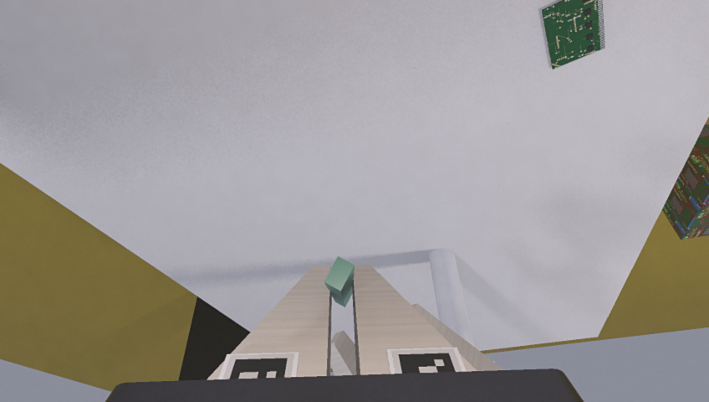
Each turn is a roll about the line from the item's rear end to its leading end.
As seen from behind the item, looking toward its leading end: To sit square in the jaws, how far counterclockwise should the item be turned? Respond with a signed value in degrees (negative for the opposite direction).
29.4
